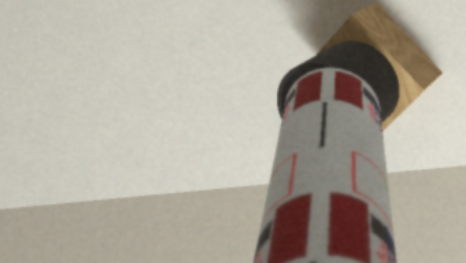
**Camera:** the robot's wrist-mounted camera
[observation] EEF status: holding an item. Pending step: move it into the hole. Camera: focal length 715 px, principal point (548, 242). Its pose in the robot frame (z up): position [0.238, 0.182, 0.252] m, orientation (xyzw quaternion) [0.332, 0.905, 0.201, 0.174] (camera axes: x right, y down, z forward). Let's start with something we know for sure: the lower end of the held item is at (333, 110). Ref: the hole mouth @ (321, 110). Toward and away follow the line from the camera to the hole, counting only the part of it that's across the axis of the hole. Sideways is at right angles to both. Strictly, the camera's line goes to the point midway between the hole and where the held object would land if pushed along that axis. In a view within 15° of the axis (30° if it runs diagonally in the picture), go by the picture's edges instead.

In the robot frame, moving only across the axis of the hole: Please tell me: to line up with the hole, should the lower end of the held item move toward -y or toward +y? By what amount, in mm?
-y, 4 mm
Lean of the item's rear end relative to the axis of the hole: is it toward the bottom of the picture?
yes
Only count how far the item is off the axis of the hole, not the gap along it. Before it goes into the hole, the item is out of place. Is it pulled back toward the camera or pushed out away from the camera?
Pulled back
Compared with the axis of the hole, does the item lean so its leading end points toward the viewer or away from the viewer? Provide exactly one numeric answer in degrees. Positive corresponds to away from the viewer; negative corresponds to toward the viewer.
18.7
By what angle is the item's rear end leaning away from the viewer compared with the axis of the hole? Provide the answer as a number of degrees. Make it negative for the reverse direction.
-18.7
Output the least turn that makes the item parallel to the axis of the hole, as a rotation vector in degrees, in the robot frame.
[18, 16, 0]
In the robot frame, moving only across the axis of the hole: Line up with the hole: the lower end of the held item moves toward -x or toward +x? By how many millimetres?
+x, 14 mm
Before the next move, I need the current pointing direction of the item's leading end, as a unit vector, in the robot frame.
[0.27, -0.31, -0.91]
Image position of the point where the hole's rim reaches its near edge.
(351, 88)
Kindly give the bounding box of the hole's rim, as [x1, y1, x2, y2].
[281, 67, 362, 150]
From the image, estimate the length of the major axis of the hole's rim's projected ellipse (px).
91 px
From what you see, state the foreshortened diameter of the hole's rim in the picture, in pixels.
72 px
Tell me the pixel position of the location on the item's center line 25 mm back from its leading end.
(332, 145)
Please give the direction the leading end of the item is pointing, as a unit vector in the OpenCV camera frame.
[-0.23, -0.51, 0.83]
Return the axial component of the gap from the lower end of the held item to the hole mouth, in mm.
18 mm
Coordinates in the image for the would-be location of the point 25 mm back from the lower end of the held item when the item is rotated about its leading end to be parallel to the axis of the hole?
(291, 141)
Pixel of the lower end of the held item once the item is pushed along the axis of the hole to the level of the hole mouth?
(358, 92)
